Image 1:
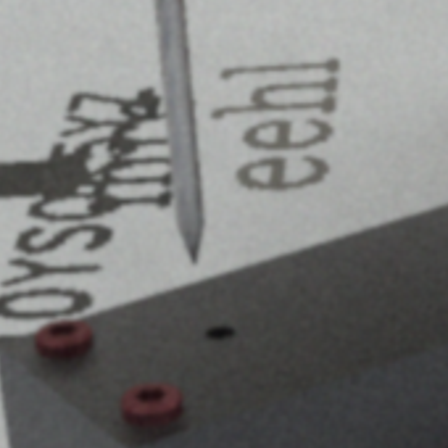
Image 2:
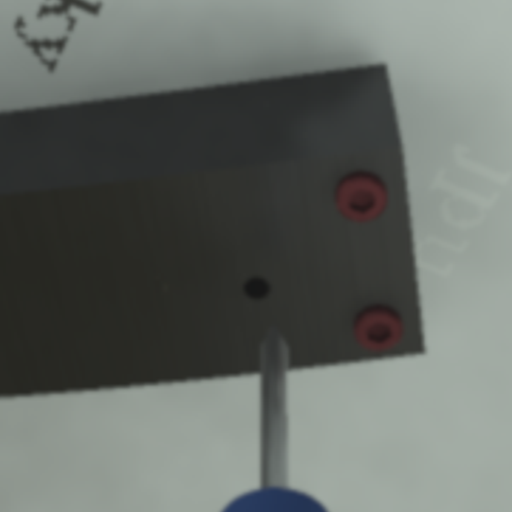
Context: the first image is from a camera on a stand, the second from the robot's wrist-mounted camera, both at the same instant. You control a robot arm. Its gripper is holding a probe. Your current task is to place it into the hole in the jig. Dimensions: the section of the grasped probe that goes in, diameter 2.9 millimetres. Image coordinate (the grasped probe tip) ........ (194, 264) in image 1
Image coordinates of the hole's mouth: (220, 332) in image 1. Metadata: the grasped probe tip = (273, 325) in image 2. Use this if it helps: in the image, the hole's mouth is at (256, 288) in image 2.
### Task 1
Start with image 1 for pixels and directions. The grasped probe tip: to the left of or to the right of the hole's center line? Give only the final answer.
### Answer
left

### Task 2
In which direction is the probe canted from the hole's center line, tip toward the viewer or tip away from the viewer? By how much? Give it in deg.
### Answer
0°

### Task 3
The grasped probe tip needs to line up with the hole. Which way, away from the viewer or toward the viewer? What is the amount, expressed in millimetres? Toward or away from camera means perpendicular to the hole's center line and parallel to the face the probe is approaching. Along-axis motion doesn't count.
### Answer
1 mm away

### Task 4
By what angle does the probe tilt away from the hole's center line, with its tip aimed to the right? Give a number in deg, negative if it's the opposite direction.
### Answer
0
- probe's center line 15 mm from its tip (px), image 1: (180, 121)
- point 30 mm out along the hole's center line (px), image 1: (194, 46)
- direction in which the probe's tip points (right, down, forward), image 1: [0.09, 0.86, 0.51]
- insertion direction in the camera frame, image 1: [0.09, 0.86, 0.51]
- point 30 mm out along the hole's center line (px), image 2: (254, 444)
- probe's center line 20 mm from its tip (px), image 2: (274, 432)
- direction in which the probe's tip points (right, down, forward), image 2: [-0.01, -0.35, 0.94]
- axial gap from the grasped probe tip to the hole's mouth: 8 mm
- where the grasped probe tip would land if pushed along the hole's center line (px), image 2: (273, 289)
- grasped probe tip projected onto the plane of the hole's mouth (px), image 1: (201, 336)

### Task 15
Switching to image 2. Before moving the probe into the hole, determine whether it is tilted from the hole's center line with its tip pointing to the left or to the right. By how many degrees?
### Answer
0°
